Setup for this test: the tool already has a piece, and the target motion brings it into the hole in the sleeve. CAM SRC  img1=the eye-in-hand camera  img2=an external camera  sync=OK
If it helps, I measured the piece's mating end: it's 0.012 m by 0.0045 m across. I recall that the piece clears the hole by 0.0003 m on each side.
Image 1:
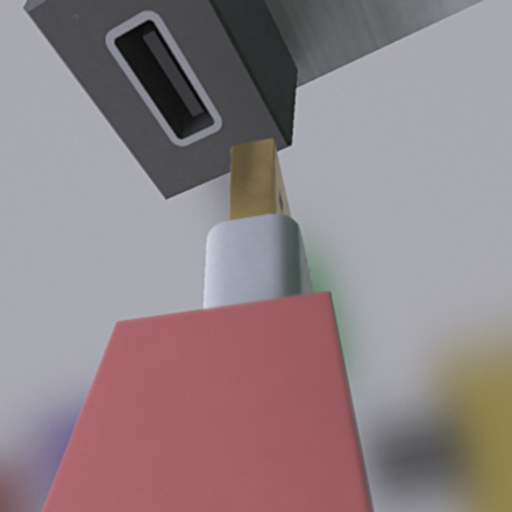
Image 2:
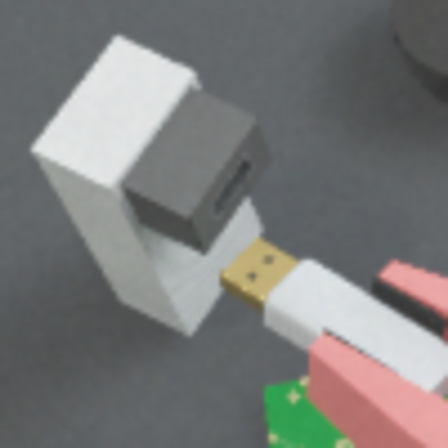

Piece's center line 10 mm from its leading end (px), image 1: (264, 255)
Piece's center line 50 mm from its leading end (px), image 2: (441, 387)
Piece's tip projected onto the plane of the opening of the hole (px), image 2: (207, 246)
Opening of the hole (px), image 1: (166, 83)

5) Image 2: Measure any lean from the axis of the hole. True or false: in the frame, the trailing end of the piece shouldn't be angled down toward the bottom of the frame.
True

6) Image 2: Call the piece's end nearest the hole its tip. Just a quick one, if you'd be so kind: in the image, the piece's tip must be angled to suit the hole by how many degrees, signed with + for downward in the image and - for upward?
+5°

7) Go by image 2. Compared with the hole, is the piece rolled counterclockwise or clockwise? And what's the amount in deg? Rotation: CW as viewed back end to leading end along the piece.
Clockwise, 16°

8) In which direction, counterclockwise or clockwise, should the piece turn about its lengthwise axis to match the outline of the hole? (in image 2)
Counterclockwise
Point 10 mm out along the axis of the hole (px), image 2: (273, 207)
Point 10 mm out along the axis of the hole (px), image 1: (152, 140)

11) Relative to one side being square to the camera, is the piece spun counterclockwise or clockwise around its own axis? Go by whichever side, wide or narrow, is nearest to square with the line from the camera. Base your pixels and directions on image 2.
Clockwise
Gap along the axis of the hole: 7.4 mm
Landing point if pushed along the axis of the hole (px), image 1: (268, 146)
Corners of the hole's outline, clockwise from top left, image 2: (246, 156), (251, 168), (217, 217), (211, 206)
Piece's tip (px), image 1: (264, 187)
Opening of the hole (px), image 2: (231, 187)
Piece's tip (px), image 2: (238, 261)

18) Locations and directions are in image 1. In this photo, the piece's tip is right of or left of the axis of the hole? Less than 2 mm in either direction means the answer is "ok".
Right

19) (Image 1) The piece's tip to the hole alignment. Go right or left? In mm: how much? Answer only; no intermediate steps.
Left, 12.1 mm

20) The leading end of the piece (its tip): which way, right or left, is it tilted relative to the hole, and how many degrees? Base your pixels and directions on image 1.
Left, 5°

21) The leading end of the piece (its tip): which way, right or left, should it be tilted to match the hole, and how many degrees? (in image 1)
Right, 5°
